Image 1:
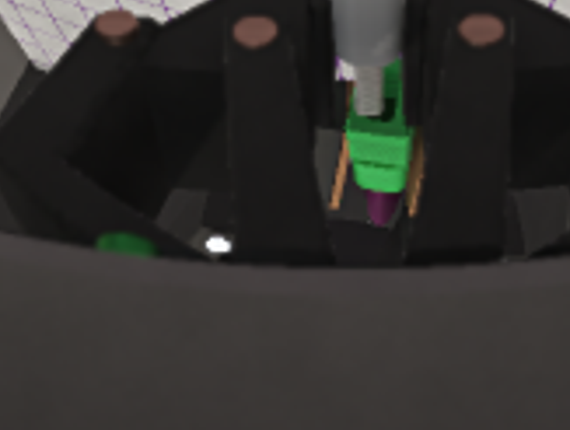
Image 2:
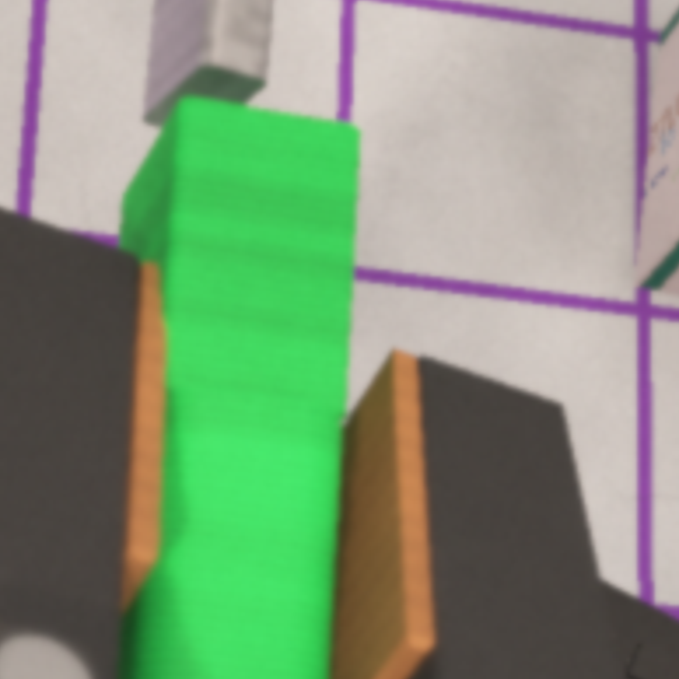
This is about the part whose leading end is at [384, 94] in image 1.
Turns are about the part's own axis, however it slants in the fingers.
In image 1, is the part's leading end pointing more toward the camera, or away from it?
Toward

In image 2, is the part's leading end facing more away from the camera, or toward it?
Away

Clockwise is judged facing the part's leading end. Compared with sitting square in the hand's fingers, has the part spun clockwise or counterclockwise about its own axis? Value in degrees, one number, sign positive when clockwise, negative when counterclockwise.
6

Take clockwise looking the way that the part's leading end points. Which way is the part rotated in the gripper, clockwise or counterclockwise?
Counterclockwise

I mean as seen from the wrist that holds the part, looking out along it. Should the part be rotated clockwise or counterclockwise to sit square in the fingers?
Clockwise
